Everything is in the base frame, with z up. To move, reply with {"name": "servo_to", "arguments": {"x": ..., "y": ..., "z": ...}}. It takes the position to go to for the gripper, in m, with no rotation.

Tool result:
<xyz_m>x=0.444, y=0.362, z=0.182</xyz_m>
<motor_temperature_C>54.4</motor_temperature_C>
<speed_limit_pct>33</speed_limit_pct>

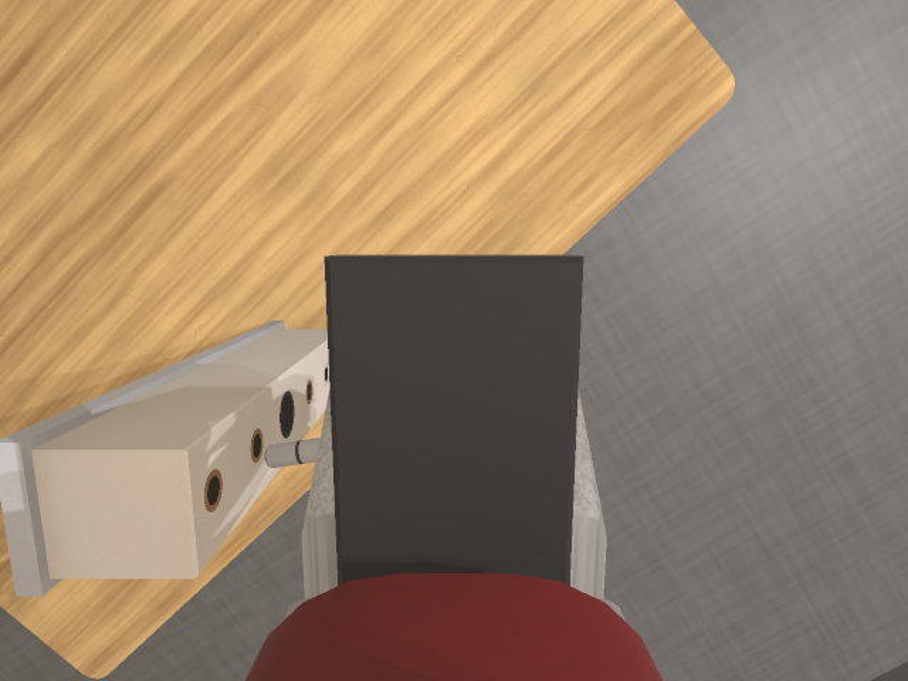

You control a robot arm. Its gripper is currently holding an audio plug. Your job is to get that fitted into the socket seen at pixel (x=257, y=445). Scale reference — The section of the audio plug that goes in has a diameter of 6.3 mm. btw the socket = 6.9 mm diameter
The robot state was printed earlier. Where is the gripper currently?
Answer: x=0.444, y=0.362, z=0.182
